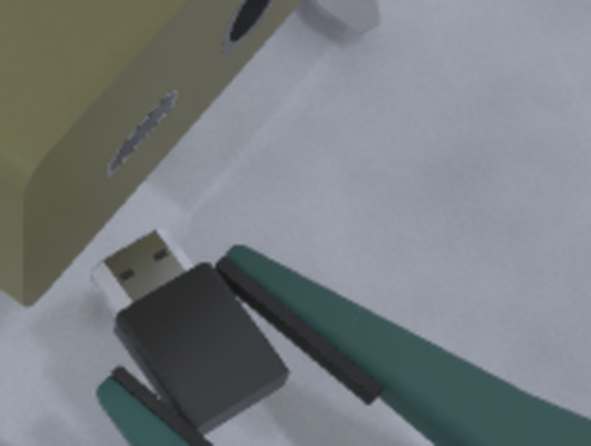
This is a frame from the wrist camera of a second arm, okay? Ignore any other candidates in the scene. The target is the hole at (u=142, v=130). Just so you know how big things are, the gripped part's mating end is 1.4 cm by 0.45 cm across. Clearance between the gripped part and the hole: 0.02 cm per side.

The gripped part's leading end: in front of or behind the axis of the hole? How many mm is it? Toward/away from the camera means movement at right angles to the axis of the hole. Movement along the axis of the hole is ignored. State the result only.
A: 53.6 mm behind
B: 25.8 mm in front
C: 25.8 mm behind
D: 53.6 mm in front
C

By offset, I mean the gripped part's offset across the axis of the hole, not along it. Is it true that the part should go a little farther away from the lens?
No

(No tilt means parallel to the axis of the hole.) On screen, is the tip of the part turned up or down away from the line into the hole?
up

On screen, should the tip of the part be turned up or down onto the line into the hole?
down

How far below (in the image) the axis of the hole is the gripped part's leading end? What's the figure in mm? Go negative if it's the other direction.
15.0

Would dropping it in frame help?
No

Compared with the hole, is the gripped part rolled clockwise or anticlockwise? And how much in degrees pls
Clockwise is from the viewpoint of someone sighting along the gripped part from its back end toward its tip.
0°

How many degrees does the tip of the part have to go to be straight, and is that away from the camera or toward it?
10°, toward the camera

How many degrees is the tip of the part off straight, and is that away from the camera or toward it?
10°, away from the camera
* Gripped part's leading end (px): [127, 250]
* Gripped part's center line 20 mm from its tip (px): [200, 350]
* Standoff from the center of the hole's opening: 2.3 mm
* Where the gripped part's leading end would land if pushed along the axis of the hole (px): [115, 241]
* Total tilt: 19°
